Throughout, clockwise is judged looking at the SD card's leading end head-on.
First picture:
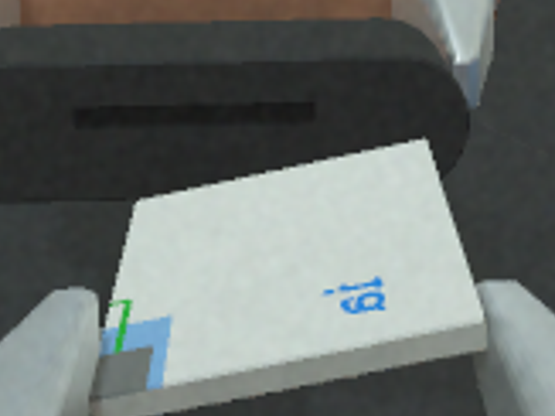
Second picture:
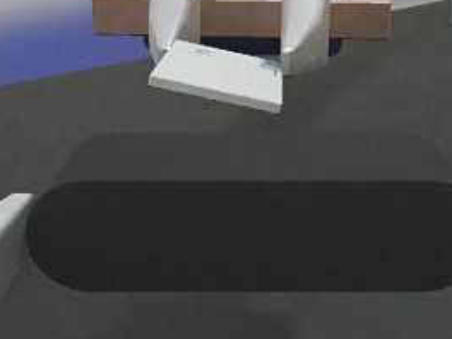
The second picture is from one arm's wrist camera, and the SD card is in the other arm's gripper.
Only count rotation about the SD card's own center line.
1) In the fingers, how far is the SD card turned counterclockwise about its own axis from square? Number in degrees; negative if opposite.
-12
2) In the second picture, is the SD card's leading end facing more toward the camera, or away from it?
toward
